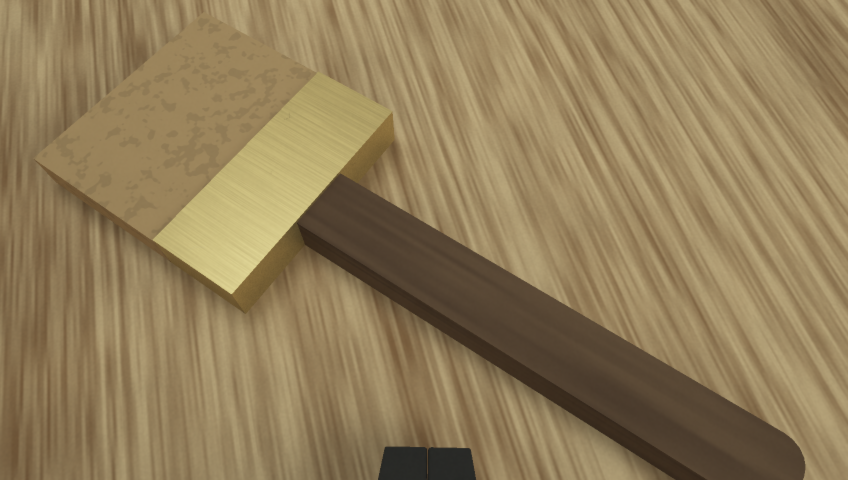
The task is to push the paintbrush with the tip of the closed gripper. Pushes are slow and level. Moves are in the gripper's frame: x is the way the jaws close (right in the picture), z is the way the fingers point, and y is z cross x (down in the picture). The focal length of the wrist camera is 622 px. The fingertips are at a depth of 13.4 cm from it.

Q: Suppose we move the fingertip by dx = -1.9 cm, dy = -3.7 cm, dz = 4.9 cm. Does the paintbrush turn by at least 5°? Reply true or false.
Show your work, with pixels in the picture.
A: The push goes from [427, 473] to [357, 225].
In the picture, it goes mostly up.
The center of mass is at [320, 207].
The push's line passes right of the center of mass.
Pushing up, right of the center of mass, turns it counterclockwise.
Answer: true

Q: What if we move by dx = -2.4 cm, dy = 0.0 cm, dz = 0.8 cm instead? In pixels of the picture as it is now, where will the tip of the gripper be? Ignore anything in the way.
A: [322, 443]
